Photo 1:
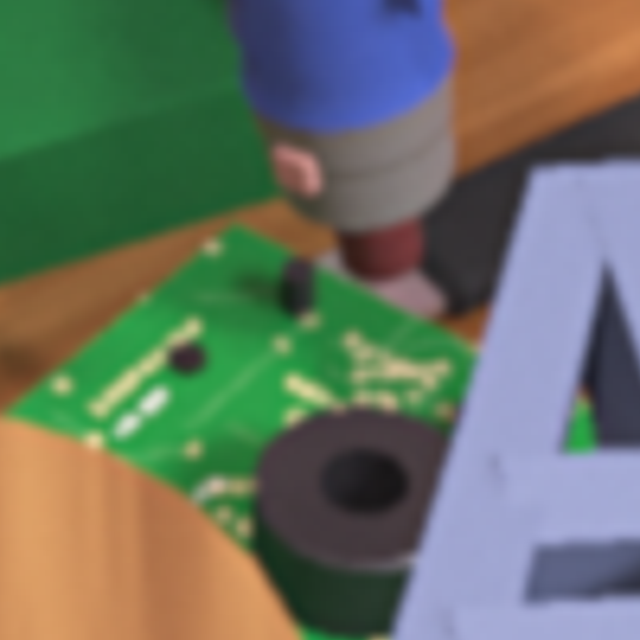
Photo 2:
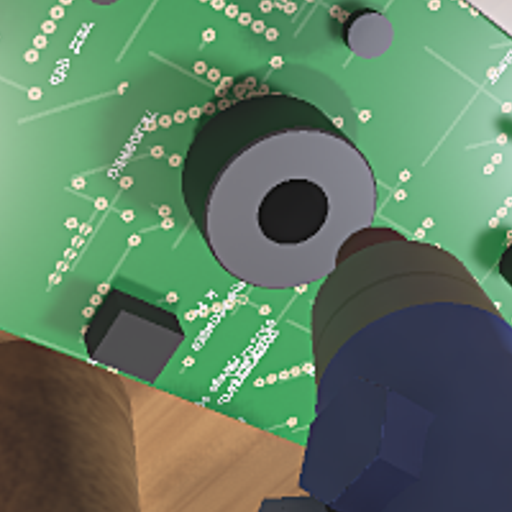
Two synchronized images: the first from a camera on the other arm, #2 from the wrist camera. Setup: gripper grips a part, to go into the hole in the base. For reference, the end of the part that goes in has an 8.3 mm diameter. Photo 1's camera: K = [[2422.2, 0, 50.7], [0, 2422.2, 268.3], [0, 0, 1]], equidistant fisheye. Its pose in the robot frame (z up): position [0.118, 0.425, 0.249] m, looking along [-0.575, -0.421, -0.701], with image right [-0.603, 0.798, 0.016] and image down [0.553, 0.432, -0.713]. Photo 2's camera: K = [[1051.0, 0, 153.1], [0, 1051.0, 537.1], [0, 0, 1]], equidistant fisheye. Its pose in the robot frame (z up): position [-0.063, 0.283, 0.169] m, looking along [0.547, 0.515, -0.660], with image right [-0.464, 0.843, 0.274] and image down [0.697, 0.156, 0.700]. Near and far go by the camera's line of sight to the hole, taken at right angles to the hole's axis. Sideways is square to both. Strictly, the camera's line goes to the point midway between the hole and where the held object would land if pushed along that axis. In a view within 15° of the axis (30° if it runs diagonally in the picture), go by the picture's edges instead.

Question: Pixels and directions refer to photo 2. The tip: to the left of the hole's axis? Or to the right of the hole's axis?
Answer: right
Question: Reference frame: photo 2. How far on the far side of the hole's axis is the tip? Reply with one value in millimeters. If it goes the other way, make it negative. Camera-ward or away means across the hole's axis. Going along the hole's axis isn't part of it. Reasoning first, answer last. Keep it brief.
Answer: Photo 2: tip at (373, 259), hole at (293, 212)
Photo 1: tip at (381, 256), hole at (364, 481)
Let g be the gap along the axis, d the offset away from photo 2's camera, and s the offset to the right in photo 2
s ≈ 4.1 mm
In photo 2 it looks 8.8 mm out along the axis: 0.55 g + 0.84 d - 0.02 s = 8.8
In photo 1 it looks 21.9 mm out along the axis: 0.68 g - 0.58 d + 0.44 s = 21.9
Solving: g = 24.7 mm, d = -5.6 mm
Final answer: -5.6
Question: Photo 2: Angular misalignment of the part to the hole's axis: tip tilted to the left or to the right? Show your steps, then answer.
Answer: Tip at (373, 259)
30 mm back along its center line: (443, 443)
If it were straight, that would be at (505, 437)
The difference has a component of 54.9 px to the left
At about 11.94 px/mm, that's 54.9 / 11.94 = 4.6 mm
Its tail end leans asin(4.6 / 30) = 9° that way, so its tip points to the right
Final answer: right
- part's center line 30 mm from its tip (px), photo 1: (336, 8)
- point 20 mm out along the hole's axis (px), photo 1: (375, 340)
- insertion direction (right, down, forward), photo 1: [0.04, 0.74, 0.67]
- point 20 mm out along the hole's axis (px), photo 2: (350, 292)
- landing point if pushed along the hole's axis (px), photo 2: (296, 162)
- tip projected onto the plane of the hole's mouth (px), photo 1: (368, 433)
